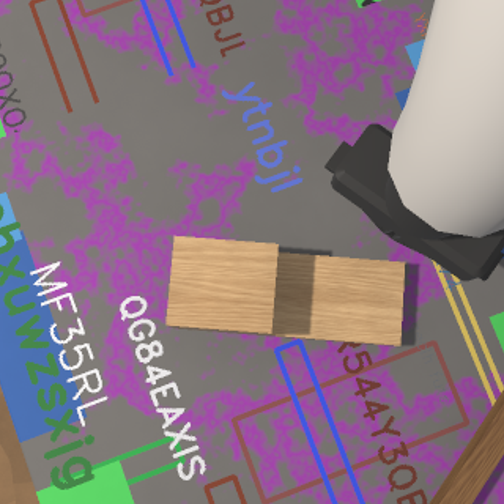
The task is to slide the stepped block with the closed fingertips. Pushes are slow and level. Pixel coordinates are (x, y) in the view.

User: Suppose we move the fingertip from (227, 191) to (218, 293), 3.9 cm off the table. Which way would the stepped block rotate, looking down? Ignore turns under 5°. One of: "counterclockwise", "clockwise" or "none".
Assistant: counterclockwise
